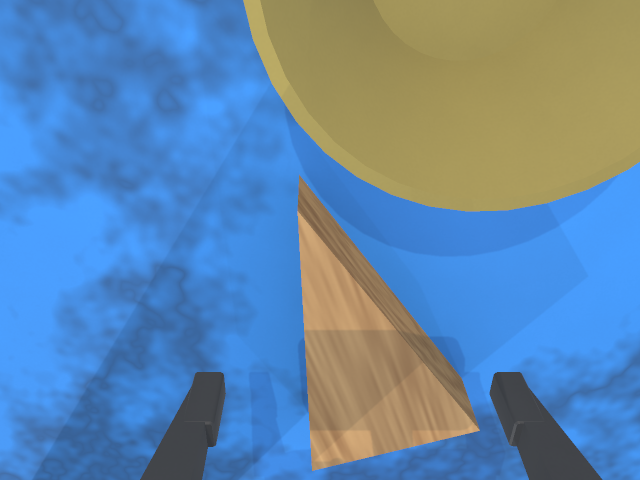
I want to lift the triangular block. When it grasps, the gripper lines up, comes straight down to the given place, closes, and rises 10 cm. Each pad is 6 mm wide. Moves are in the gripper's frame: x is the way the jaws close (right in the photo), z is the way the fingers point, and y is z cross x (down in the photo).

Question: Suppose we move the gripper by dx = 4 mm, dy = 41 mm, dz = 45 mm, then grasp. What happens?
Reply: A finger hits the triangular block on the way in.

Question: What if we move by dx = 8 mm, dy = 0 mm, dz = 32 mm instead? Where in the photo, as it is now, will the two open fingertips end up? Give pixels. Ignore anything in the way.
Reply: [262, 315] and [487, 316]
